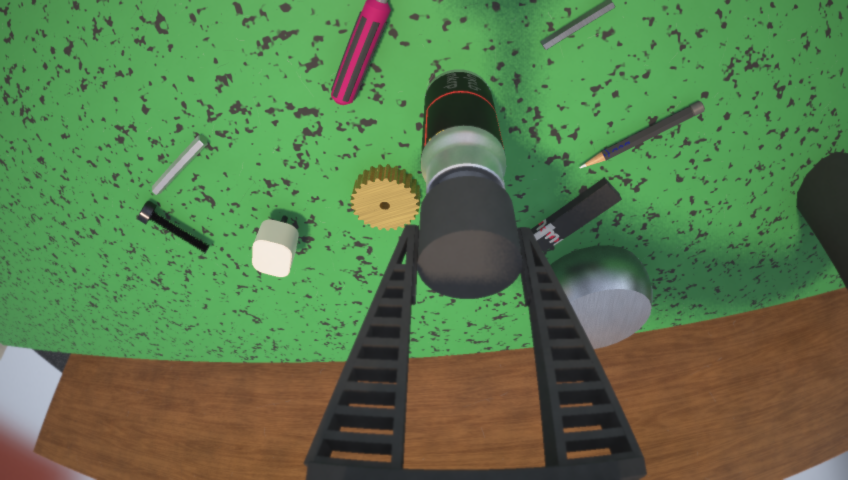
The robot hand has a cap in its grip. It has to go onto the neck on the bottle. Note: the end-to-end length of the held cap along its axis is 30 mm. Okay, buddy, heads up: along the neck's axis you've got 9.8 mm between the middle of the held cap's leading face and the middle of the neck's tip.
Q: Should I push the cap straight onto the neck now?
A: Yes. It's lined up and straight, so guide it straight on.
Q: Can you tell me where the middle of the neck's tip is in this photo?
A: (465, 197)
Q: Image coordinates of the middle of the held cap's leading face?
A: (466, 212)
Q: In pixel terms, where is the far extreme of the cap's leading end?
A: (468, 244)
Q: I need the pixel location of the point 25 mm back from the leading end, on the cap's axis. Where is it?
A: (469, 258)
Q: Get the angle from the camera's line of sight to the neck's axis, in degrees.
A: 40 degrees
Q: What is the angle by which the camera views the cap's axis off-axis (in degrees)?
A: 42 degrees
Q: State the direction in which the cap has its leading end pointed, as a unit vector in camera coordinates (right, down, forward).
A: [0.03, -0.72, 0.69]
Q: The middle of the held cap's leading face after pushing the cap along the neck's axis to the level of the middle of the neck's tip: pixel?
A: (465, 197)
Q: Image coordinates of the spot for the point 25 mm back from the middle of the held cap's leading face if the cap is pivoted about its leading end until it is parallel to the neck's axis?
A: (469, 258)
